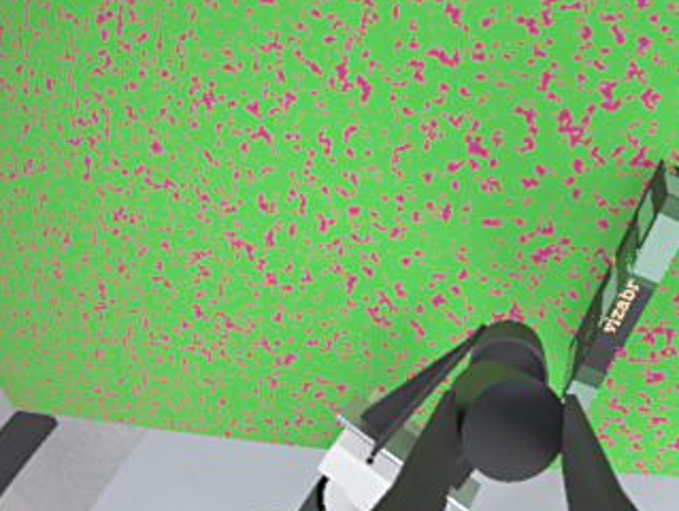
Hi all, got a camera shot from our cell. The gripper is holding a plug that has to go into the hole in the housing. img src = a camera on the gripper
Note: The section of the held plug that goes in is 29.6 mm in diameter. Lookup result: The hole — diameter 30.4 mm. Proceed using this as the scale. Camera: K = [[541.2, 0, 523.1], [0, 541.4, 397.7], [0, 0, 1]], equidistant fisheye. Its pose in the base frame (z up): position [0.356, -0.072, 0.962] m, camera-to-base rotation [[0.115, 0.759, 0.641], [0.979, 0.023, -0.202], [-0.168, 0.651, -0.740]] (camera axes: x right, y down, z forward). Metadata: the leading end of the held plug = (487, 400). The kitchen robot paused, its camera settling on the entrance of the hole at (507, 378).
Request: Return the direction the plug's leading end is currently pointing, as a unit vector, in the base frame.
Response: [0.36, -0.49, -0.79]

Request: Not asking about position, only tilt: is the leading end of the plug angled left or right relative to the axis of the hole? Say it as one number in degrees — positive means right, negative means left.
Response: -16

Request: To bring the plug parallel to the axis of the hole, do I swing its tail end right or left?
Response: Left

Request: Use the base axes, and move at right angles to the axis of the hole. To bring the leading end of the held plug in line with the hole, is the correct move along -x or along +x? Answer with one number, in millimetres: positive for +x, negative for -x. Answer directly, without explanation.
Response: 1

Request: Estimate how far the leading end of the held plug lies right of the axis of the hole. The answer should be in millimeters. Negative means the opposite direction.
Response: -6

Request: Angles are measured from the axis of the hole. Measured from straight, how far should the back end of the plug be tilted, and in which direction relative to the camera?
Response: 5°, away from the camera

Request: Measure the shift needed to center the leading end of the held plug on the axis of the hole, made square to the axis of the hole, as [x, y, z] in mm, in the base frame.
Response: [1.2, 6.2, -1.0]

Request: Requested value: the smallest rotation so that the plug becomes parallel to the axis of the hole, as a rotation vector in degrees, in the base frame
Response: [16, 2, 6]
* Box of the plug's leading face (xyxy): [447, 360, 526, 439]
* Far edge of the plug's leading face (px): (484, 439)
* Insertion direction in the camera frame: [-0.01, -0.31, 0.95]

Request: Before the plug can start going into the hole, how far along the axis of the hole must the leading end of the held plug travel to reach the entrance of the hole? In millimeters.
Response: Unclear from this far: about 18 to 41 mm. A closer look would help.
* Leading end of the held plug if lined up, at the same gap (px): (506, 401)
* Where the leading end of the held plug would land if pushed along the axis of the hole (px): (490, 377)
